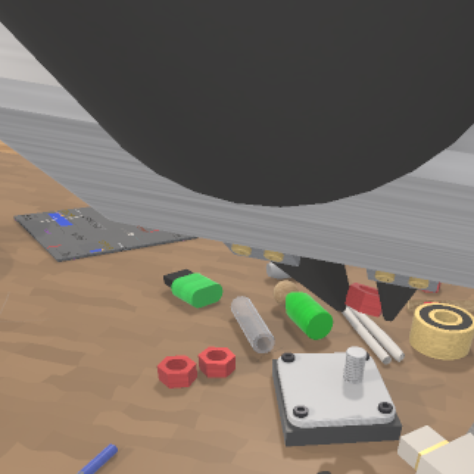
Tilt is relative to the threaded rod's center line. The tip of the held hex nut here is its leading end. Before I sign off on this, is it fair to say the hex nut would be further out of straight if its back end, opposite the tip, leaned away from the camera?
Yes
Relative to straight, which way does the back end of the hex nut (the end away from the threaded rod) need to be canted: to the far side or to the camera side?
Camera side
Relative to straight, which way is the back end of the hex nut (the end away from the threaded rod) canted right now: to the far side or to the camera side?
Far side
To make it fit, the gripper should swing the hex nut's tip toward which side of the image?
Right
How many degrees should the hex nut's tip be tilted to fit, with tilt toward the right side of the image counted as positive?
11.2°
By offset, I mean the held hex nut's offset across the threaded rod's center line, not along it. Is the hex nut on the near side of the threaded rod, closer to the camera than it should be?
Yes
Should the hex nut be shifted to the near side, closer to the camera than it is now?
No
